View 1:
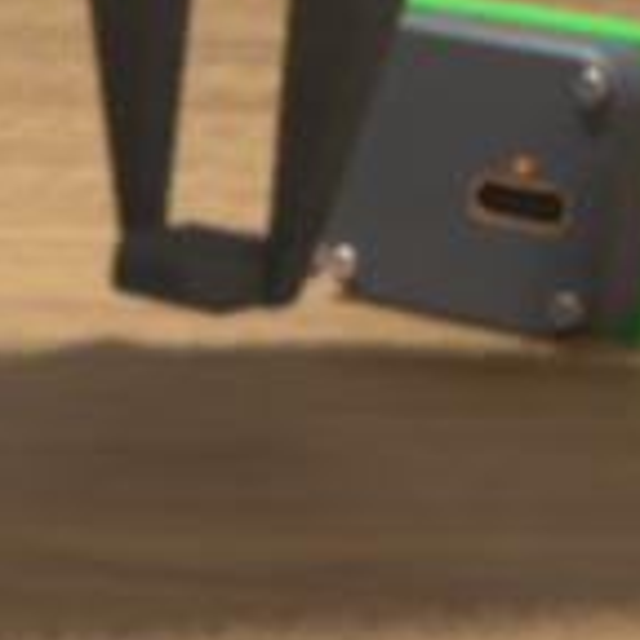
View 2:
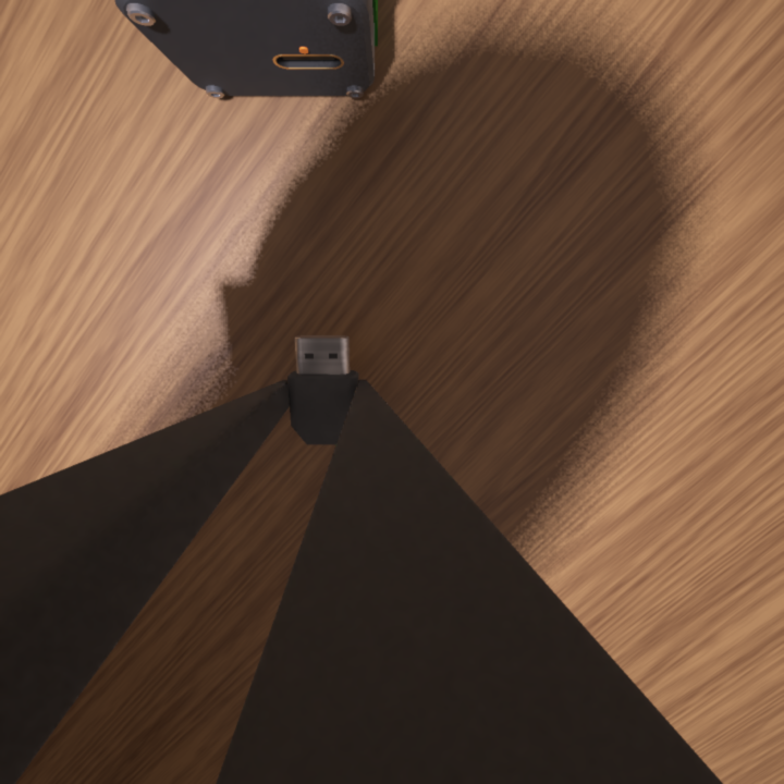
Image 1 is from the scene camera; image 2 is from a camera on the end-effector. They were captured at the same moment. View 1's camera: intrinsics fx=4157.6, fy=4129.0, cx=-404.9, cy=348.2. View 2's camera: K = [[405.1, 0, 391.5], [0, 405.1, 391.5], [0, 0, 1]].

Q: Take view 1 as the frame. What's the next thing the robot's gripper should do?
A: It's lined up and straight, so slide it straight in.
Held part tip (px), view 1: [280, 252]
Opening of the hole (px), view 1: [519, 203]
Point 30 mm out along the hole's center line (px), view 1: [415, 224]
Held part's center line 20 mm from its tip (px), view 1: [199, 269]
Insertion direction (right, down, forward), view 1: [0.67, -0.13, 0.73]
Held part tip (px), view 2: [321, 336]
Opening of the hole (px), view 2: [308, 61]
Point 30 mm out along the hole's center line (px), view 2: [315, 198]
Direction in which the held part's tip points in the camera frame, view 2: [0.00, -0.96, -0.27]
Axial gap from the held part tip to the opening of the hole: 65.7 mm
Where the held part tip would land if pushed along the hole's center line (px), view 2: [308, 61]
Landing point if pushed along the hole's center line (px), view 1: [520, 203]
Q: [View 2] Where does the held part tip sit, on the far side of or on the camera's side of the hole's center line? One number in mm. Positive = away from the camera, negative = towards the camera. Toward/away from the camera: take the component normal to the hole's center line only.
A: 0.0
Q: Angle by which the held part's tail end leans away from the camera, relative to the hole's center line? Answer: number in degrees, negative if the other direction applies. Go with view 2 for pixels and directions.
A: 0
